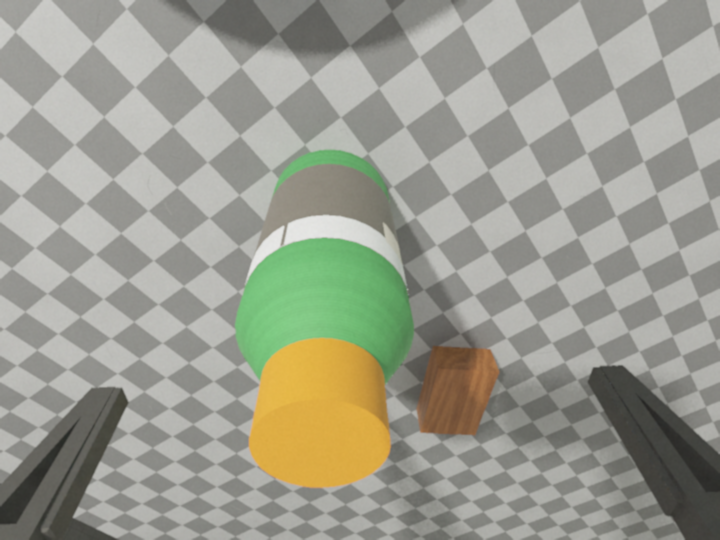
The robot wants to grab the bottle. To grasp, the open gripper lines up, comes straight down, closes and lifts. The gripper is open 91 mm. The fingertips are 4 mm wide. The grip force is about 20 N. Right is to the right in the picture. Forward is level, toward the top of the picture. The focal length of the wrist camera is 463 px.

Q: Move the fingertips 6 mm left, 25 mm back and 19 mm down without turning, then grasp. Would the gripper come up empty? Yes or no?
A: Yes

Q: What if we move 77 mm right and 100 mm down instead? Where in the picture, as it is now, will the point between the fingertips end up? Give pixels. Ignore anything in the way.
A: [552, 180]

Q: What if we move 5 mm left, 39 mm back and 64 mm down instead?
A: [339, 323]

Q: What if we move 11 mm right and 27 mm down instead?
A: [399, 300]

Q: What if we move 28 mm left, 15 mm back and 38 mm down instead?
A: [255, 321]
